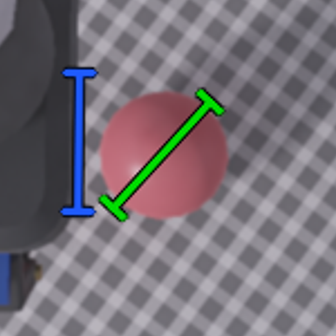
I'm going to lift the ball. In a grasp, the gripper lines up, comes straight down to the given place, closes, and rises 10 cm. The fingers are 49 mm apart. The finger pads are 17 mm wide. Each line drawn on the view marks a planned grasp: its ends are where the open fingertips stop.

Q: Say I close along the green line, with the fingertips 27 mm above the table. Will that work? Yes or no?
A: Yes
